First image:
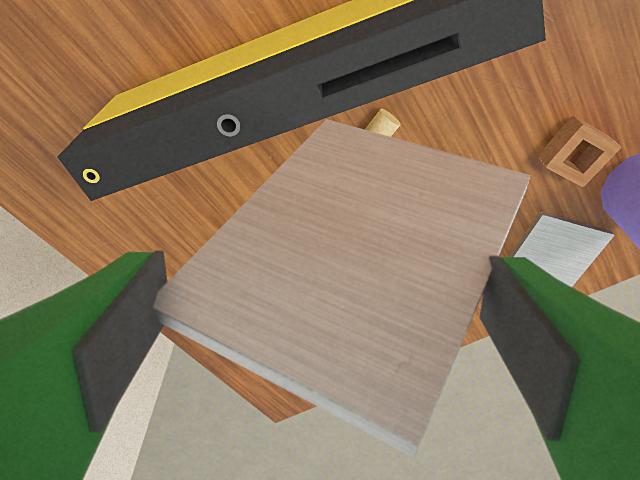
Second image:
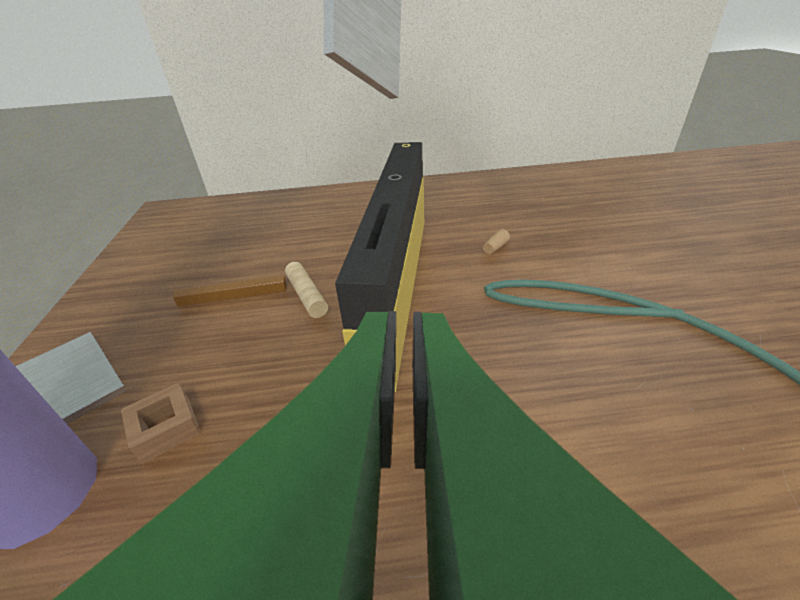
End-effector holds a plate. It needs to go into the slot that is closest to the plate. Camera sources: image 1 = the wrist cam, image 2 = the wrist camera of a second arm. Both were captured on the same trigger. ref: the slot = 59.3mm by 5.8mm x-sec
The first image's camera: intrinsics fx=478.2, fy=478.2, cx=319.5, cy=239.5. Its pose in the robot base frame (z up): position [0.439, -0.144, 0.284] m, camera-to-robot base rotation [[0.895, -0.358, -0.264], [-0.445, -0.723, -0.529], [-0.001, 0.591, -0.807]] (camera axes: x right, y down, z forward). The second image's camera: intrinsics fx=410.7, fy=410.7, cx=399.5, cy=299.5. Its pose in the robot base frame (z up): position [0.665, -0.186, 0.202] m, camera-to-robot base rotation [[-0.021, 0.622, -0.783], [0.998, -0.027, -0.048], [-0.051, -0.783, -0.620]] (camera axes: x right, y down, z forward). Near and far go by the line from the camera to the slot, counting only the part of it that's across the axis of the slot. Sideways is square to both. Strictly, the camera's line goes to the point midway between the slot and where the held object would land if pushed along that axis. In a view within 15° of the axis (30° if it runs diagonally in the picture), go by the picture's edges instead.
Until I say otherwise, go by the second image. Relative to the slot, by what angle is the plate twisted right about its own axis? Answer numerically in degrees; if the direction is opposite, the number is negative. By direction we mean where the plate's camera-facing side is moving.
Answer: -21

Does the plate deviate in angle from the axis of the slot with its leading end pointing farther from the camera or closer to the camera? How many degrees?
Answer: Closer, 31°

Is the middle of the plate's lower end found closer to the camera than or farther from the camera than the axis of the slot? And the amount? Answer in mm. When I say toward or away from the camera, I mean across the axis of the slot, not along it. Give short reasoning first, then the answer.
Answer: The second image: leading end at [365, 78], slot at [378, 223]
The first image: leading end at [419, 152], slot at [387, 67]
Let g be the gap along the axis, d the offset away from the second image's camera, and s the offset to the right in the second image
s ≈ 0.1 mm
In the second image it looks 70.8 mm out along the axis: 0.89 g + 0.46 d = 70.8
In the first image it looks 0.1 mm across the axis (right is positive): -0.99 d - 0.13 s = 0.1
Solving: g = 79.6 mm, d = -0.1 mm
So: Closer, 0.1 mm

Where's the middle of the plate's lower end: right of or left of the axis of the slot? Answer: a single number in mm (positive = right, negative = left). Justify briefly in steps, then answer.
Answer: Leading end at [365, 78], slot at [378, 223]
Gap along the axis ≈ 79.9 mm
Pushed straight in, it lands at [378, 223]
Its miss has a component of 0.1 px right
Scale that way ≈ 1.62 px/mm
Offset = 0.1 / 1.62 = 0.1 mm
So: +0.1

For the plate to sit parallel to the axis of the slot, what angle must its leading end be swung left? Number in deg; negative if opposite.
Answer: -7

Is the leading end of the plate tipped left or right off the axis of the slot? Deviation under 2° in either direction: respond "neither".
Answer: Left

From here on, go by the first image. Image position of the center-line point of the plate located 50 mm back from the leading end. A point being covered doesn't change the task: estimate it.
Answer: [333, 276]

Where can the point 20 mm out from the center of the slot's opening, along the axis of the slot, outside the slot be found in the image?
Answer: [392, 83]

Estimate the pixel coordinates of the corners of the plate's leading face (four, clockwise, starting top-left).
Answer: [326, 118], [531, 175], [525, 191], [327, 134]

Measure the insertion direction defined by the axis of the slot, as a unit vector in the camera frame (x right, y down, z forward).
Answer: [0.00, -0.59, 0.81]

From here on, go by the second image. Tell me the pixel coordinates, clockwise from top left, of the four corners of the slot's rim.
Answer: [381, 202], [390, 202], [375, 248], [365, 248]

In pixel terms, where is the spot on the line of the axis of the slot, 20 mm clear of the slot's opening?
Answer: [376, 192]

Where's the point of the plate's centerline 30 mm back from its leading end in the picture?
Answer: [366, 13]

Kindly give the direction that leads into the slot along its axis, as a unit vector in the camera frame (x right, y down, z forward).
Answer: [0.05, 0.78, 0.62]

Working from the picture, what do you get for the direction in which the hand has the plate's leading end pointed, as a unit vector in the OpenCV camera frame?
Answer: [-0.03, 0.99, 0.12]

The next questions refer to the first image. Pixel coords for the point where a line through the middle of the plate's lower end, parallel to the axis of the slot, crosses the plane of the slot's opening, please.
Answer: [387, 67]
